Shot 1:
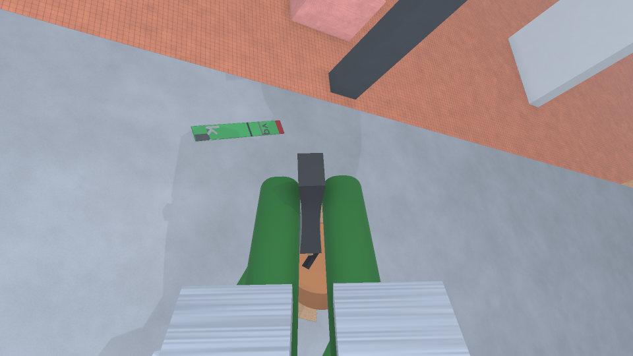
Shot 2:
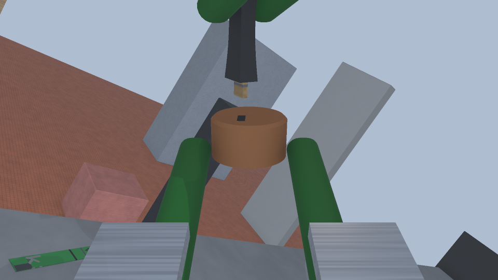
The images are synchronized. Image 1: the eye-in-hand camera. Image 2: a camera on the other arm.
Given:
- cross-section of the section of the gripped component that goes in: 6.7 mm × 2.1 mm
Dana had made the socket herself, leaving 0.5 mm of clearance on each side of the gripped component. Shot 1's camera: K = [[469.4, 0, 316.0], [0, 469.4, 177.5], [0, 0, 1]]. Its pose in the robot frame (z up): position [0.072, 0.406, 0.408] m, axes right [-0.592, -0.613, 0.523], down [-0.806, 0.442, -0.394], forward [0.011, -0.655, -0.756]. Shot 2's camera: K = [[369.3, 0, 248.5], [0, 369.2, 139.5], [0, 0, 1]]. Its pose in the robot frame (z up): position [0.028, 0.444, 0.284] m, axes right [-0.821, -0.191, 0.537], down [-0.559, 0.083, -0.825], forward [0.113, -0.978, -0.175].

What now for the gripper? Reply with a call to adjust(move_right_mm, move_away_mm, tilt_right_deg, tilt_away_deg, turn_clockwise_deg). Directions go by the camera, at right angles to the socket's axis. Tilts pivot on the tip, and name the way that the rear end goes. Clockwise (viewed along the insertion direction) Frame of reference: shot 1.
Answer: adjust(0.1, -0.5, -1, 1, 32)

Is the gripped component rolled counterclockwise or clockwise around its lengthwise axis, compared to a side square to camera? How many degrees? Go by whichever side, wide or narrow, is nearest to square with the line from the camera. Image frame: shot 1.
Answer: 3.0° counterclockwise

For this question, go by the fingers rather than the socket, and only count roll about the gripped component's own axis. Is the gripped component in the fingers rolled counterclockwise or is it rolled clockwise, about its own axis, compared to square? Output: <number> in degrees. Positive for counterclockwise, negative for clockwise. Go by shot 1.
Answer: 1.5
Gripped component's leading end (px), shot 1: [309, 247]
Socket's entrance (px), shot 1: [310, 259]
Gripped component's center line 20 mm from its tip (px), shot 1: [310, 217]
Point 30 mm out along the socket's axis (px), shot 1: [309, 214]
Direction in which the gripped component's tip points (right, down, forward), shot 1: [-0.02, 0.60, 0.80]
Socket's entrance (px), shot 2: [241, 118]
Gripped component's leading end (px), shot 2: [240, 96]
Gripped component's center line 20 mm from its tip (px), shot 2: [241, 40]
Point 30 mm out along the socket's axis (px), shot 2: [241, 35]
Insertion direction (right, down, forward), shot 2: [0.00, 0.94, 0.34]
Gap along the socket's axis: 8.3 mm
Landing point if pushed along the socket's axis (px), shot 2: [240, 117]
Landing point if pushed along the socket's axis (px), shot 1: [310, 258]
